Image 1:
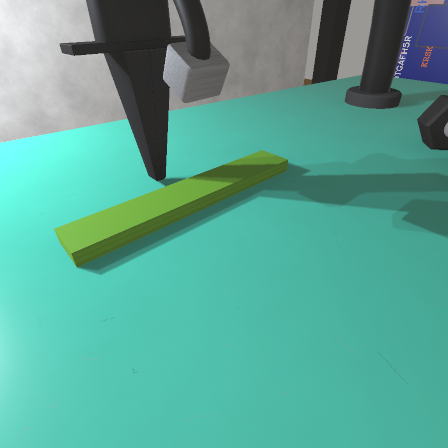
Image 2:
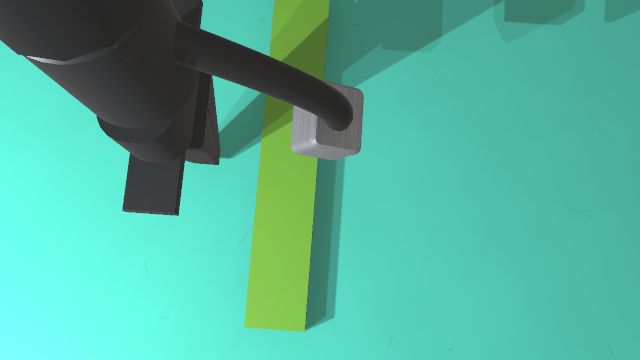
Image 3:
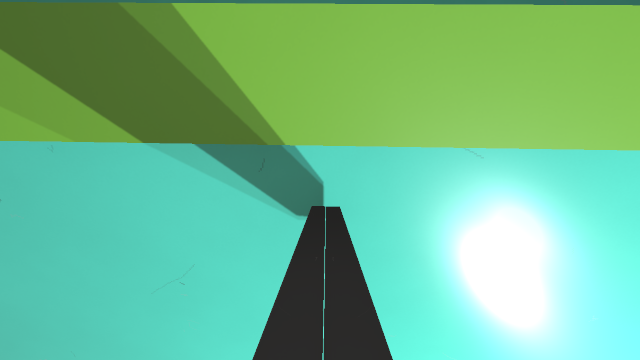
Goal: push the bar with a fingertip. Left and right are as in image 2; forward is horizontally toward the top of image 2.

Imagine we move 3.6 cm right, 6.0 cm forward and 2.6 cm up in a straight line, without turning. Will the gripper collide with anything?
No
